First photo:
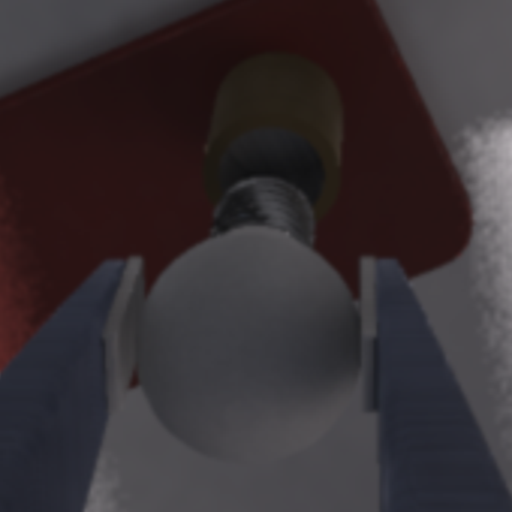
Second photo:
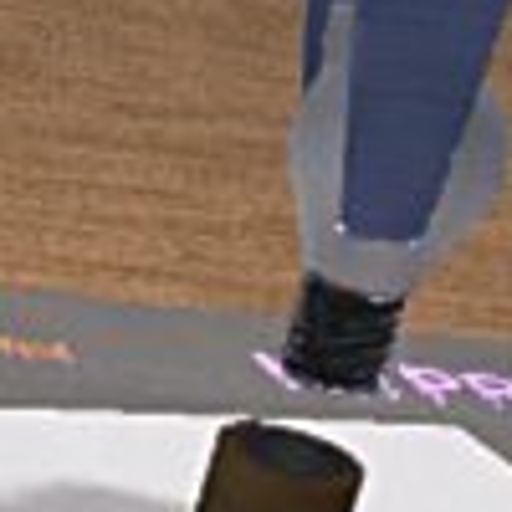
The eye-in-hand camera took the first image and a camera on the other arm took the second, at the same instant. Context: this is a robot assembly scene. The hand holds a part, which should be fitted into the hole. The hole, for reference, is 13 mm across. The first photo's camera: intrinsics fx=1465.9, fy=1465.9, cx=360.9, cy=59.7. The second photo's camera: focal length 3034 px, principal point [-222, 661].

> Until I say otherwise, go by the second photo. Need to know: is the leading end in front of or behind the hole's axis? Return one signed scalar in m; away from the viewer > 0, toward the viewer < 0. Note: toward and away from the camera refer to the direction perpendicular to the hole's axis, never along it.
0.000
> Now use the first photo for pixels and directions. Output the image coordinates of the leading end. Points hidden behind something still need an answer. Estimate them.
[264, 220]
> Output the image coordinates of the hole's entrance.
[271, 175]
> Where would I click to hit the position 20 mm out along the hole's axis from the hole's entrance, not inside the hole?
[262, 259]
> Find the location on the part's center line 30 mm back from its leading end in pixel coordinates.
[246, 370]
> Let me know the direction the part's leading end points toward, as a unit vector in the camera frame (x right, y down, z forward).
[0.00, -0.38, 0.92]
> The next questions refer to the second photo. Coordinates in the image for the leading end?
[326, 377]
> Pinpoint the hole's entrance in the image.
[291, 452]
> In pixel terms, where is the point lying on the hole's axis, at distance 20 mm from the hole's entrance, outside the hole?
[345, 281]
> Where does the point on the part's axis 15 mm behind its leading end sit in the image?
[367, 247]
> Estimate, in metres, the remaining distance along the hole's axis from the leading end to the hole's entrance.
0.009 m
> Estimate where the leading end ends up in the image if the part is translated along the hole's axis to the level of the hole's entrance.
[301, 456]
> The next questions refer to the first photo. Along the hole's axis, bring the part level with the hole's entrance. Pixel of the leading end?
[268, 183]
